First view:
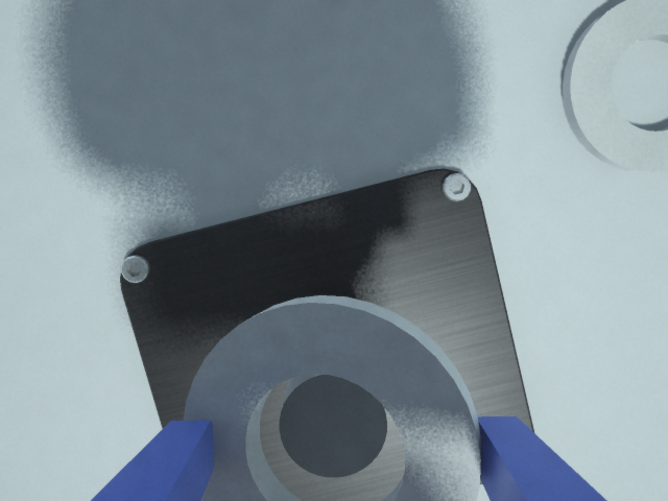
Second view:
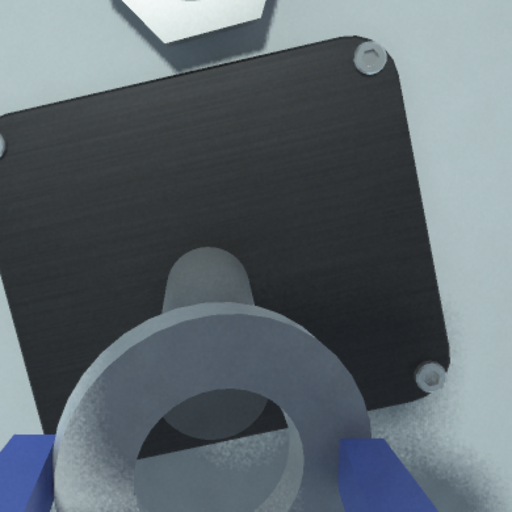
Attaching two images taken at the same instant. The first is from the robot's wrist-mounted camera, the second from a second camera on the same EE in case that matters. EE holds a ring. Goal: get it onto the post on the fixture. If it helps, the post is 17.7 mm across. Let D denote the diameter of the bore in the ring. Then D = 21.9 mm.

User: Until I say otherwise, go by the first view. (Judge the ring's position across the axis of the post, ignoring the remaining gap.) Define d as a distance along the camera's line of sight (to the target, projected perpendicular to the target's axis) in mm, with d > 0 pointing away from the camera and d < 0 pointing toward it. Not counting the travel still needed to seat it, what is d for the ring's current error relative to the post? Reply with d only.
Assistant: -3.9

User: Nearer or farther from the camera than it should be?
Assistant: nearer

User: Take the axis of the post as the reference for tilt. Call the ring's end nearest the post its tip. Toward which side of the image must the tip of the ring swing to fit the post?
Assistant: Left
